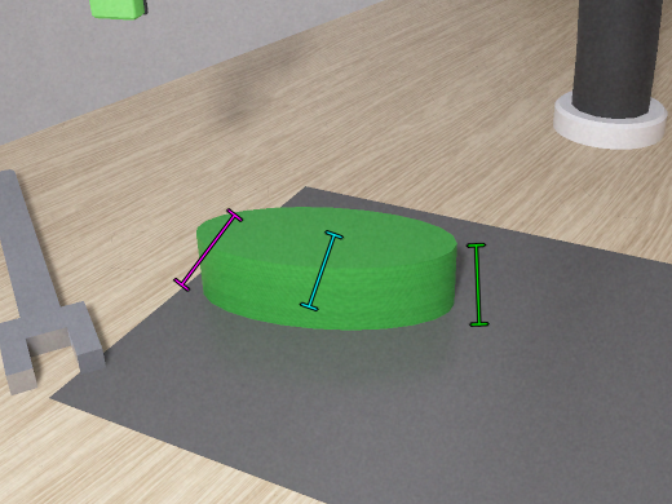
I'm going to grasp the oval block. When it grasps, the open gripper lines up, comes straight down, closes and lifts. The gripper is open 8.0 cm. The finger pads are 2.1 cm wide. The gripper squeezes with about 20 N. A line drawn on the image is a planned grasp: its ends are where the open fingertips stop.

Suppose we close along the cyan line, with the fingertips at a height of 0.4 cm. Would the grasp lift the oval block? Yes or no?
No
